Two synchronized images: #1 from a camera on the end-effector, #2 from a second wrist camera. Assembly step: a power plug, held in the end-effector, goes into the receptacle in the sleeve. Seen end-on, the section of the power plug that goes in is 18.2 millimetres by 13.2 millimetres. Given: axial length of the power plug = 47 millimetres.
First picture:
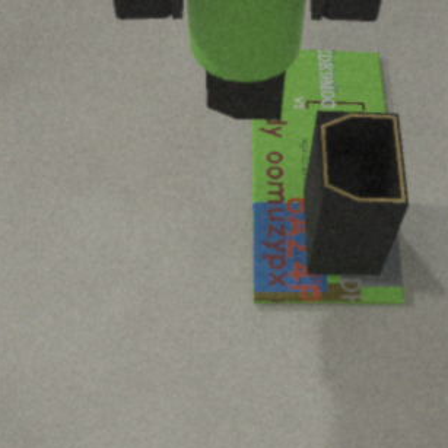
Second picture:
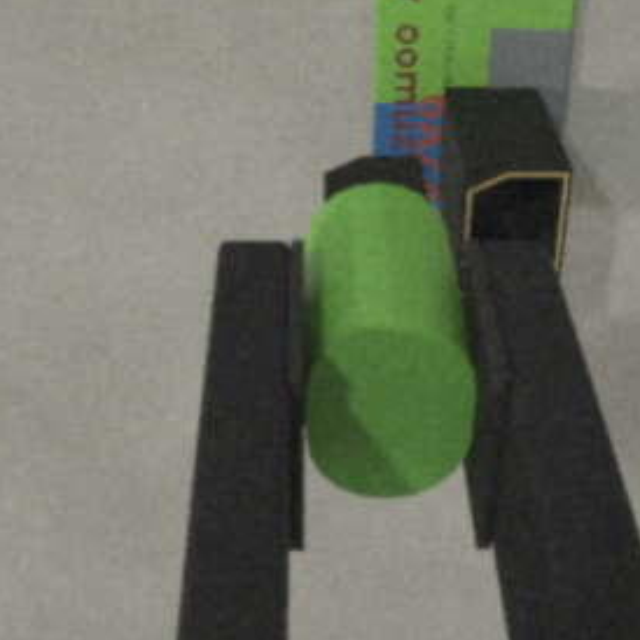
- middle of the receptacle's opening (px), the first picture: (362, 156)
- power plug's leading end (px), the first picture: (243, 81)
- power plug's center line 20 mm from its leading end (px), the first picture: (245, 7)
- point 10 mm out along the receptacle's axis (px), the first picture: (370, 126)
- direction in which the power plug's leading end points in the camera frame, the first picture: [-0.03, 0.28, 0.96]
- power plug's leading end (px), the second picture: (370, 212)
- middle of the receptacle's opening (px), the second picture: (513, 231)
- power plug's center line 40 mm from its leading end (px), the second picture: (386, 378)
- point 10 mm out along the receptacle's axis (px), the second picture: (523, 264)
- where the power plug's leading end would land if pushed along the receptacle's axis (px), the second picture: (366, 177)
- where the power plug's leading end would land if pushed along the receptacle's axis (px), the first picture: (242, 115)

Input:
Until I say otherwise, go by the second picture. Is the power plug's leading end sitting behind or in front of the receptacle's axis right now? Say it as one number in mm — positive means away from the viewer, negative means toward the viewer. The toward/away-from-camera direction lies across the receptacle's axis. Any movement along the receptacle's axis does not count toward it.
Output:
-14

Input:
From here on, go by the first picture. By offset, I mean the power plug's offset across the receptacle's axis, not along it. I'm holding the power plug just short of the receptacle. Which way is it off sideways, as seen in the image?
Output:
Left.

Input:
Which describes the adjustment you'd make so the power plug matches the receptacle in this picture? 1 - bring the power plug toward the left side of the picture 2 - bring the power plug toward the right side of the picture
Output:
2
